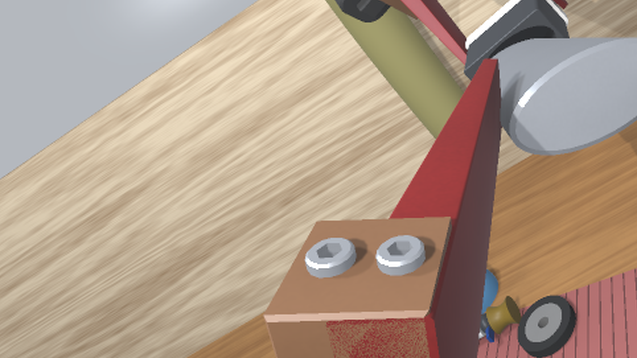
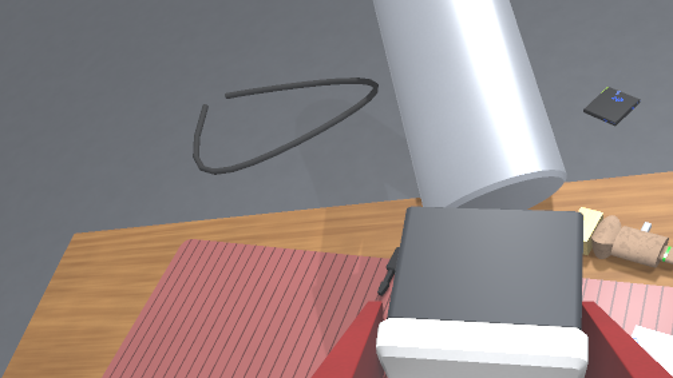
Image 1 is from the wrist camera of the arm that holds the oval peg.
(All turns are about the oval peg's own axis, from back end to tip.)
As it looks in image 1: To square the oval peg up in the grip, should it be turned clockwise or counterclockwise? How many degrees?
Clockwise, 25.0°

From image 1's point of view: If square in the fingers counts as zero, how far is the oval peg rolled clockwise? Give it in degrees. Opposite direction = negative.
-25.0

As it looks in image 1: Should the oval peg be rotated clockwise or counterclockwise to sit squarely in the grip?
Clockwise
